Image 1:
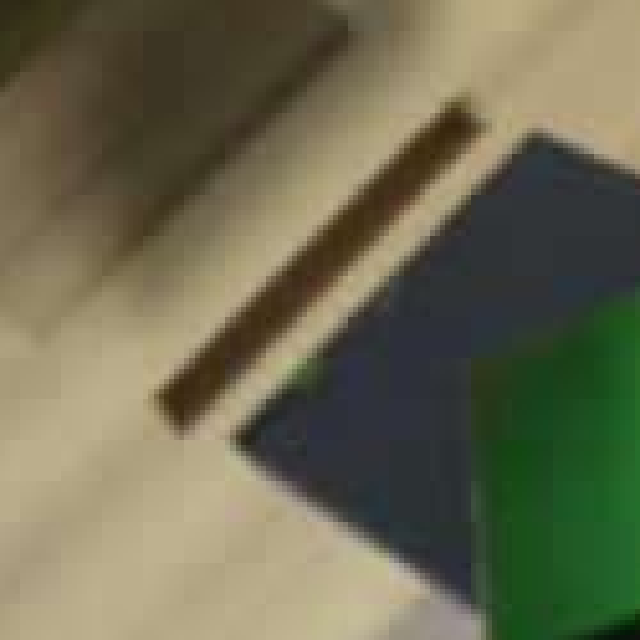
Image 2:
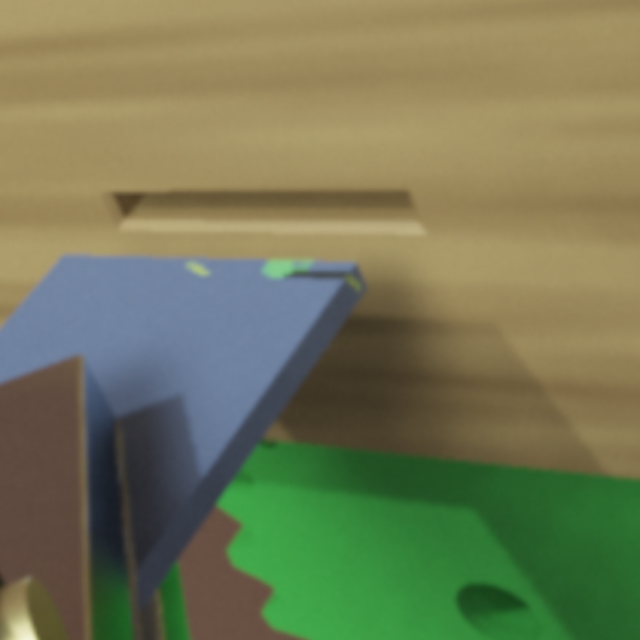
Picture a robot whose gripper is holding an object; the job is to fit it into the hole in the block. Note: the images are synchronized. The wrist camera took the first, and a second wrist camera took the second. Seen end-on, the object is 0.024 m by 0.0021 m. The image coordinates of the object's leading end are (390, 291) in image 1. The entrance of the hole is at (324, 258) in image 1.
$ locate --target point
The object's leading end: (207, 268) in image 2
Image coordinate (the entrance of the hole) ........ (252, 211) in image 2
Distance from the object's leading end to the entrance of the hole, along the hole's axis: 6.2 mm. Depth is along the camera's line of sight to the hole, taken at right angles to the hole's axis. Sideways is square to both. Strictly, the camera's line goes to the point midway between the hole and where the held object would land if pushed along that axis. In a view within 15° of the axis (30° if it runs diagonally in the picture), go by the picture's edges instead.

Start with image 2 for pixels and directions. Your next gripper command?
It's lined up and straight, so push it straight in.
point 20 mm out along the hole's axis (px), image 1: (548, 378)
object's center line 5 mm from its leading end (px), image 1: (445, 321)
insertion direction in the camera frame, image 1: [-0.51, -0.17, 0.84]
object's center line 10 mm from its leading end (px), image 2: (130, 366)
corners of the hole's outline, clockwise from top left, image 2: (108, 197), (404, 196), (415, 227), (120, 224)
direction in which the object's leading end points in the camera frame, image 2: [0.55, -0.65, 0.53]
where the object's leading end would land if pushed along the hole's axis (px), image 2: (251, 211)
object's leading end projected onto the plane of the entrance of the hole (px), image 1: (325, 257)
